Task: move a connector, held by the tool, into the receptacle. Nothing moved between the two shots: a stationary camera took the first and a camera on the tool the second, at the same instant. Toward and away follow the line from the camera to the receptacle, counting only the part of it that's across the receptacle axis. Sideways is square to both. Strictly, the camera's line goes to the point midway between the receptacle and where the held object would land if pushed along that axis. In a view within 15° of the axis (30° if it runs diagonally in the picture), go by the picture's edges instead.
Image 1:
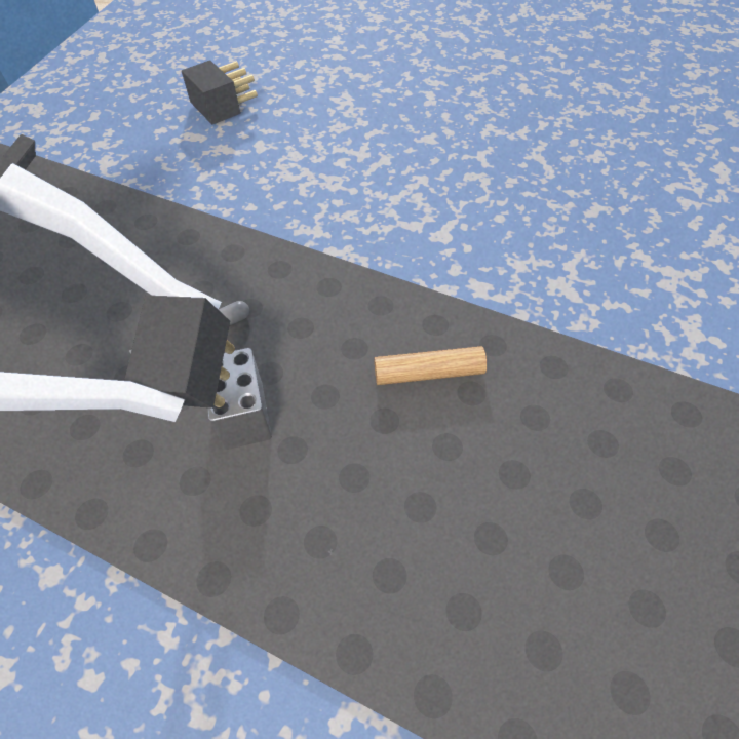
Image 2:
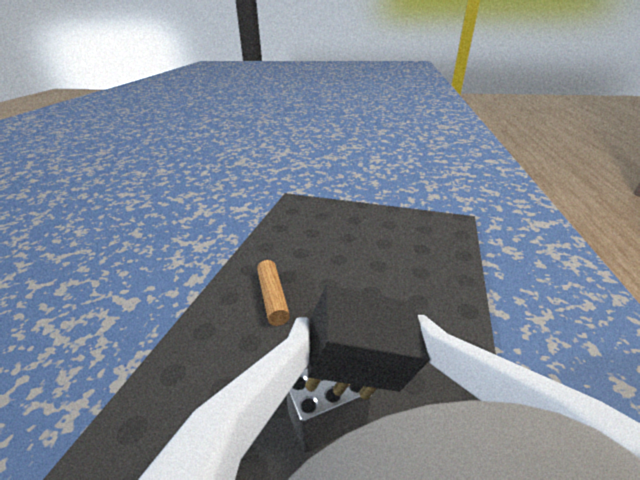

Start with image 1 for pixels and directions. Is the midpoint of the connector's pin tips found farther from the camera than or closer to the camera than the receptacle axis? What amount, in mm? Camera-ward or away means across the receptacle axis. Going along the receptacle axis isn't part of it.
Closer, 0.7 mm
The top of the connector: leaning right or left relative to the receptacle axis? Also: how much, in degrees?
Left, 14.9°
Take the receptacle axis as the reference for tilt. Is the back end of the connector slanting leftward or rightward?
It slants leftward.
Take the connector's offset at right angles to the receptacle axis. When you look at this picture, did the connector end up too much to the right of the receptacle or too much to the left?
left
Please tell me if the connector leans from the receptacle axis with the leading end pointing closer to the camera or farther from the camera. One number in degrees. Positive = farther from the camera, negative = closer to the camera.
11.4
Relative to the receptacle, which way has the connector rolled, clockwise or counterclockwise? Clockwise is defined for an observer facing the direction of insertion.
Clockwise
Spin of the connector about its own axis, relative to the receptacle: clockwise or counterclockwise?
Clockwise
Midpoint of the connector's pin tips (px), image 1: (212,374)
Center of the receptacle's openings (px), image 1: (230,382)
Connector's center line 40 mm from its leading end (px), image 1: (167,343)
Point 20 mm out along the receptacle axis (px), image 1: (220,356)
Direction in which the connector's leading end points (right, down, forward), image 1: [0.16, 0.29, 0.94]
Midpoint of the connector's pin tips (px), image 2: (337,376)
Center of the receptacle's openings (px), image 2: (327,383)
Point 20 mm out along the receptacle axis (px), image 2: (327,356)
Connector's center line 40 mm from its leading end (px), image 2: (373,323)
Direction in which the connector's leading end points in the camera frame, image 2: [-0.29, 0.73, 0.62]
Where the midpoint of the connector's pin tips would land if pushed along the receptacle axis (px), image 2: (337,392)
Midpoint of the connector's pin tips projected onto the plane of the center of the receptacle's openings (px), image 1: (218,388)
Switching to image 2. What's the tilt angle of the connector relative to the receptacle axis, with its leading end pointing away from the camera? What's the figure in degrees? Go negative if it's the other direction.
5.0
